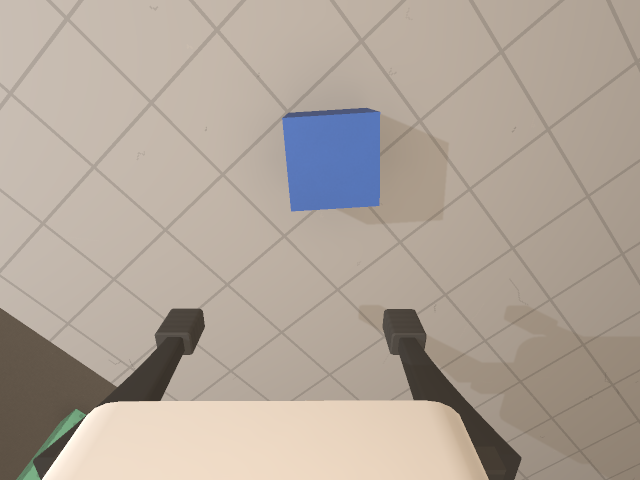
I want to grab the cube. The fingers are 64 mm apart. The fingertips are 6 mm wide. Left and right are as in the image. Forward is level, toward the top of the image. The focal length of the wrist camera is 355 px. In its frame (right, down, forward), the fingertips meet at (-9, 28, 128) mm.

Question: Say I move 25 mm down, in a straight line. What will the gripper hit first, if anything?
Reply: Nothing

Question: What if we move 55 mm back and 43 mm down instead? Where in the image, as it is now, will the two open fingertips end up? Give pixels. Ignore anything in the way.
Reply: (240, 356) and (361, 356)

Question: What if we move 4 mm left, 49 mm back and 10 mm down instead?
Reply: (216, 398) and (362, 398)

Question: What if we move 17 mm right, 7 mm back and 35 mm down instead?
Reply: (266, 285) and (405, 286)

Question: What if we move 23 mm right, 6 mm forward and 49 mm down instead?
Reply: (280, 247) and (413, 248)
